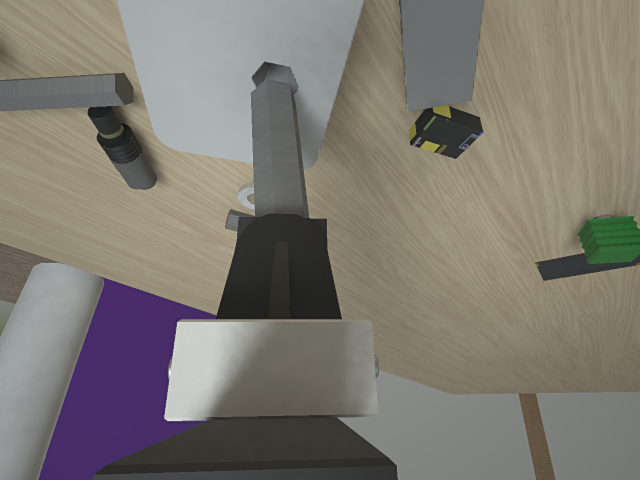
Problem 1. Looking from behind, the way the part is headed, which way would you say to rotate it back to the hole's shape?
Counterclockwise.

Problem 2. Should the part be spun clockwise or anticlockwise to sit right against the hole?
anticlockwise

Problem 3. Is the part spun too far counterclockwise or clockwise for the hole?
Clockwise

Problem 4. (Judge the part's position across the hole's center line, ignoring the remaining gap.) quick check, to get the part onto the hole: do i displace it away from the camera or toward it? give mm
toward the camera, 2.5 mm

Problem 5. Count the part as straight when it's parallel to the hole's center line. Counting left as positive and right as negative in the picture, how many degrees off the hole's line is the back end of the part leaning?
-9°
